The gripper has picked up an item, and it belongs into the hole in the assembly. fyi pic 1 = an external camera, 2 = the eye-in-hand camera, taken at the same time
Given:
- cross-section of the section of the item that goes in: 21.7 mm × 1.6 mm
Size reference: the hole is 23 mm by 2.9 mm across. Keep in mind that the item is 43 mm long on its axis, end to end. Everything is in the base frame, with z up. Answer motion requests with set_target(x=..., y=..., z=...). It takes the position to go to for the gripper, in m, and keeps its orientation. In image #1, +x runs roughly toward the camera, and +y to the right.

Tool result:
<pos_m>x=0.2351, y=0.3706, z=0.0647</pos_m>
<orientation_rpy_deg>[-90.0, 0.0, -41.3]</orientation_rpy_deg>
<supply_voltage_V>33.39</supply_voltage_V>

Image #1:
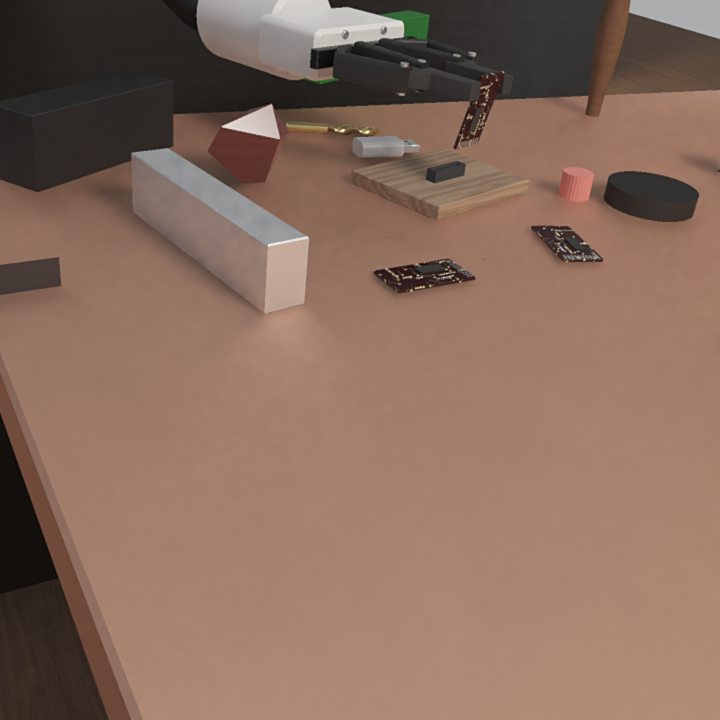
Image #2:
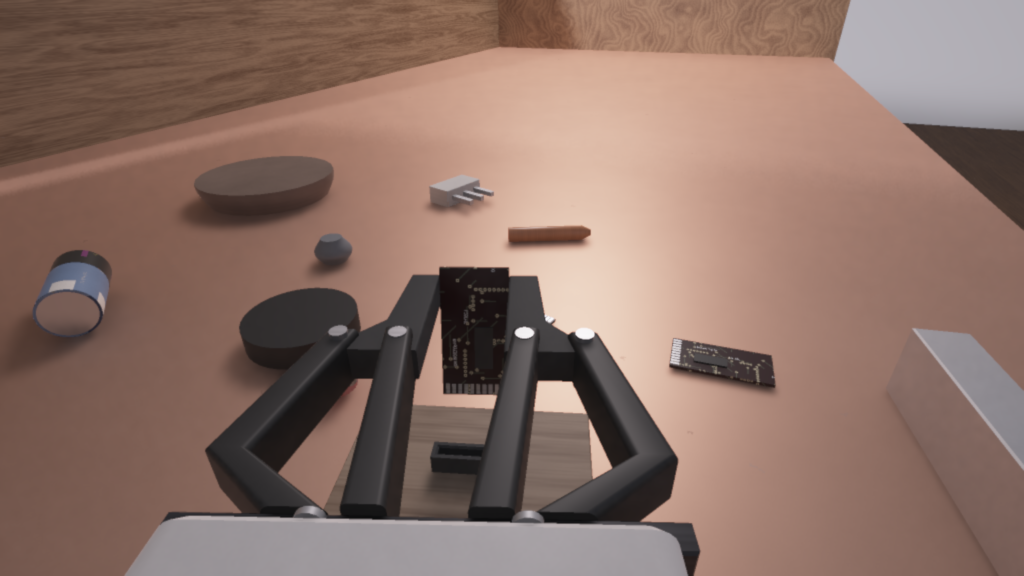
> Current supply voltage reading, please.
33.39 V
